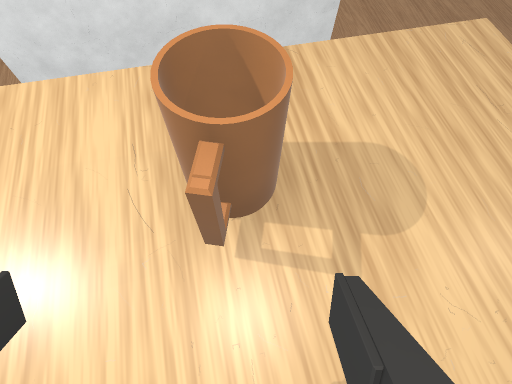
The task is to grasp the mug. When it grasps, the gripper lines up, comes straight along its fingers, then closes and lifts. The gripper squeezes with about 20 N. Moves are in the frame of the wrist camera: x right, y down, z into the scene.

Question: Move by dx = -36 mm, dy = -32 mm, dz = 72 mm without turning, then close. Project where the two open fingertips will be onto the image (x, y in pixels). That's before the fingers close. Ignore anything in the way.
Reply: (56, 187) and (228, 189)

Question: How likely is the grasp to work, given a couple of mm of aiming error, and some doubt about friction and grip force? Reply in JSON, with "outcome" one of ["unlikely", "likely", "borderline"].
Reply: {"outcome": "likely"}

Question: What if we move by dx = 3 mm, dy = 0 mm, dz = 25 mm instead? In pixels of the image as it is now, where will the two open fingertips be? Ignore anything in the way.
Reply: (79, 273) and (322, 274)

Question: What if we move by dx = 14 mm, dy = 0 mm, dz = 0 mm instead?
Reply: (69, 296) and (380, 297)

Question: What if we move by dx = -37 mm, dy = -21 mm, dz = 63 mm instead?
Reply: (43, 208) and (225, 210)
